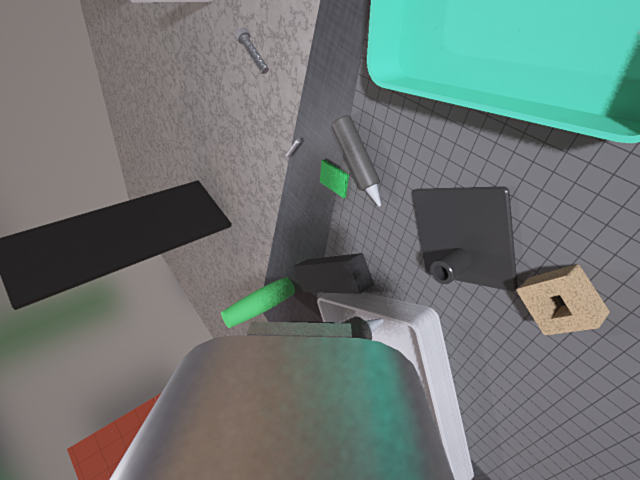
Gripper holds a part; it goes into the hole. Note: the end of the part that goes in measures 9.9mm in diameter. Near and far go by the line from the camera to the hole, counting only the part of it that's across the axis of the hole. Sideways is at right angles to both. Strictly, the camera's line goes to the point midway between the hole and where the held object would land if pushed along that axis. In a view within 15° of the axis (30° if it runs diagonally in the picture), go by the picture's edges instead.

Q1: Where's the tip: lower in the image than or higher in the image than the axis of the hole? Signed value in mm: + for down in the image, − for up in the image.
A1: 2.1
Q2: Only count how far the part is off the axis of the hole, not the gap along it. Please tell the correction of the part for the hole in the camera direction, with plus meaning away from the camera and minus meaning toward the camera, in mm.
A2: +1.8 mm
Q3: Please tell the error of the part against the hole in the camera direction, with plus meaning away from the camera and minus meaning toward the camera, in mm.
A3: -1.8 mm
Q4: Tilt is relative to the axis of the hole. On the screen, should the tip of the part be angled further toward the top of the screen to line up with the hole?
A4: Yes
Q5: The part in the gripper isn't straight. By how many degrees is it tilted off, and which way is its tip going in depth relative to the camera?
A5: 8°, tip away from the camera
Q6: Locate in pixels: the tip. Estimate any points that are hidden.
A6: (381, 320)
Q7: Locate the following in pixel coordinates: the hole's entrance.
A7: (441, 273)
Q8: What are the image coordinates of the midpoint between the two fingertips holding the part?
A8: (312, 355)
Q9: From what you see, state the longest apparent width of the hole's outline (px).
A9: 17 px
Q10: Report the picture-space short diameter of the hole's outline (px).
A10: 12 px
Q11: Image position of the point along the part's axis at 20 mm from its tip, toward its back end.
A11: (355, 334)
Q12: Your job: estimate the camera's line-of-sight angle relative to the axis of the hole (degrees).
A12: 44°
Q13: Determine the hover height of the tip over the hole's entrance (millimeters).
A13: 58.4 mm
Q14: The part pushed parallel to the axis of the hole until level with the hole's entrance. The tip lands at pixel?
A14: (444, 274)
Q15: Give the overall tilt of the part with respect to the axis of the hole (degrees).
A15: 10°
